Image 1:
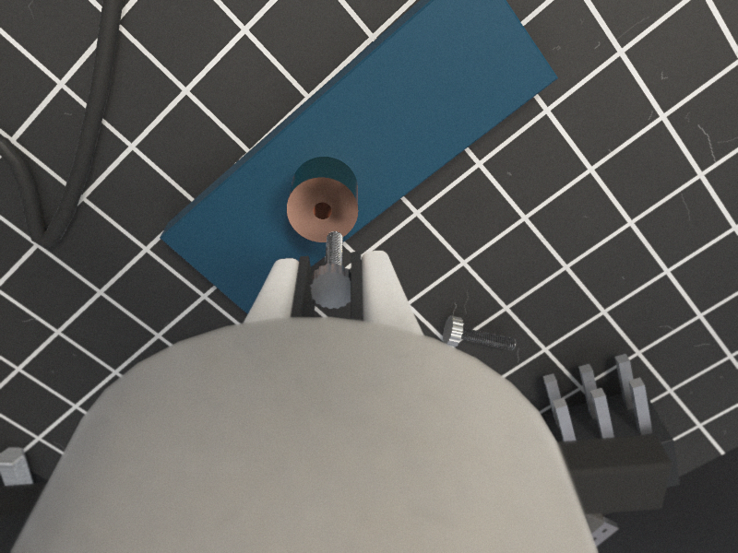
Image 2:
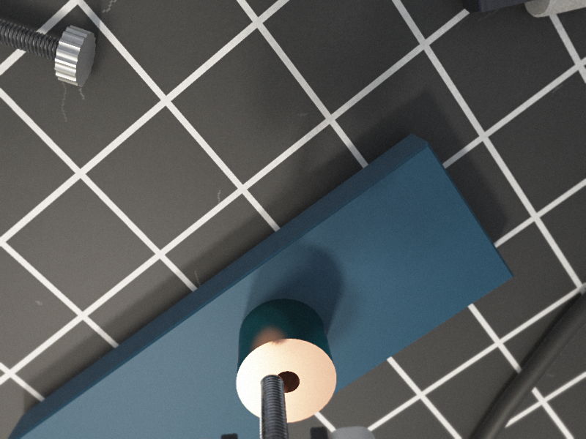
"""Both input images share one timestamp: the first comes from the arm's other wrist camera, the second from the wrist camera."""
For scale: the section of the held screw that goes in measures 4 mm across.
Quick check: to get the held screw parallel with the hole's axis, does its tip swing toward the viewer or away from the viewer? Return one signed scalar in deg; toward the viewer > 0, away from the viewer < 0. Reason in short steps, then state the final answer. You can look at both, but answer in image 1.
Tip at (334, 237)
20 mm back along its center line: (332, 284)
If it were straight, that would be at (332, 280)
The difference has a component of 3.5 px away from the viewer
At about 3.97 px/mm, that's 3.5 / 3.97 = 0.9 mm
Its rear end leans asin(0.9 / 20) = 3° that way, so its tip points toward the viewer
Answer: -3
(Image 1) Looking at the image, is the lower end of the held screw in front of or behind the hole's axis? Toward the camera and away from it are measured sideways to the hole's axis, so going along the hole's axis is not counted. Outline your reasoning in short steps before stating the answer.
Image 1: tip at (334, 237), hole at (322, 210)
Image 2: tip at (271, 384), hole at (286, 382)
Let g be the gap along the axis, d the offset away from image 1's camera, and s the offset to the right in image 1
s ≈ 3.5 mm
In image 1 it looks 6.1 mm out along the axis: 0.42 g + 0.91 d - 0.02 s = 6.1
In image 2 it looks 0.0 mm out along the axis: 0.61 g - 0.77 d - 0.19 s = 0.0
Solving: g = 6.1 mm, d = 4.0 mm
Answer: behind
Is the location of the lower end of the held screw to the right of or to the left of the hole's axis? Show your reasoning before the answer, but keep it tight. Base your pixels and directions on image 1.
Tip at (334, 237), hole at (322, 210)
Gap along the axis ≈ 6.2 mm
Pushed straight in, it lands at (335, 226)
Its miss has a component of 14.2 px to the right
Scale that way ≈ 4.03 px/mm
Offset = 14.2 / 4.03 = 3.5 mm
Answer: right
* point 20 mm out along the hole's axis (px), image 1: (318, 249)
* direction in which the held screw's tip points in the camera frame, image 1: [-0.02, -0.55, 0.83]
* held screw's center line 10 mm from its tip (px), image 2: (273, 426)
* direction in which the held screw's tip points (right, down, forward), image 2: [-0.07, -0.28, 0.96]
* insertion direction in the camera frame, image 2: [-0.07, -0.33, 0.94]
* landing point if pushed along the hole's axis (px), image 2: (270, 361)
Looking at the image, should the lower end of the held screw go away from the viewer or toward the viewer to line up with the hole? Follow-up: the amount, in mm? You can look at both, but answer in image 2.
4.6 mm away
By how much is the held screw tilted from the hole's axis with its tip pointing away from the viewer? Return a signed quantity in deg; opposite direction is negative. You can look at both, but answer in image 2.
+3
